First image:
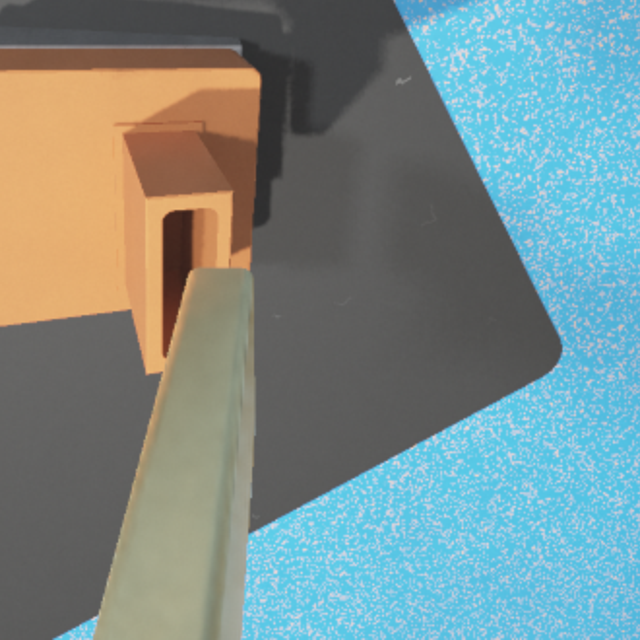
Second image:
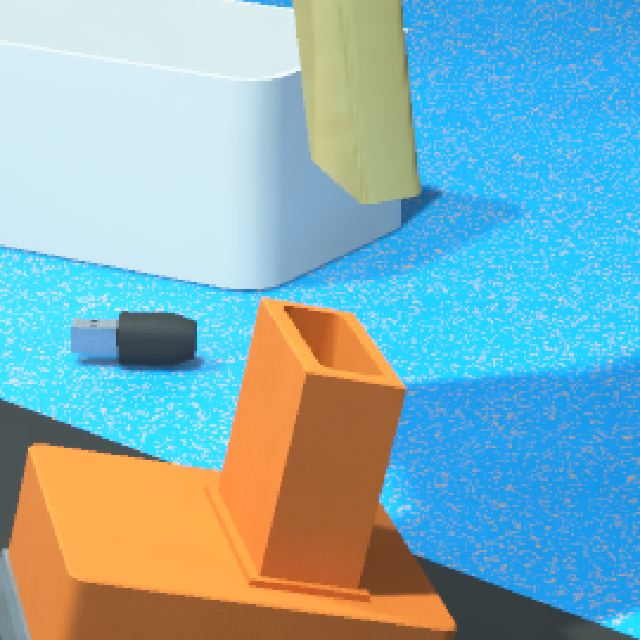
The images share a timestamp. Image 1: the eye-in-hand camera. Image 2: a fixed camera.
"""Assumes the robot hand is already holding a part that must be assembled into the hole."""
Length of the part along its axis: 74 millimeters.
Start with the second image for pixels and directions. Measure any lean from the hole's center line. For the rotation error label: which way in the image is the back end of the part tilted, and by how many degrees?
Left, 19°

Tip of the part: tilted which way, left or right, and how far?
19° to the right

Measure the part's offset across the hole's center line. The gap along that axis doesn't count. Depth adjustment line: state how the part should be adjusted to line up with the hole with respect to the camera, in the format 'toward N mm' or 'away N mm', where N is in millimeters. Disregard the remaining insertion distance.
toward 3.4 mm

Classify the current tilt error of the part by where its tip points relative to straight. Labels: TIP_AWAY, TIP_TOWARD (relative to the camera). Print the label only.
TIP_AWAY

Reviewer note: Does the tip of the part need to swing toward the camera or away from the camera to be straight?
The tip needs to swing 5° toward the camera.

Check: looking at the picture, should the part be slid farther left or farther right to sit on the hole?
Farther right

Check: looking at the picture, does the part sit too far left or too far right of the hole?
Too far left
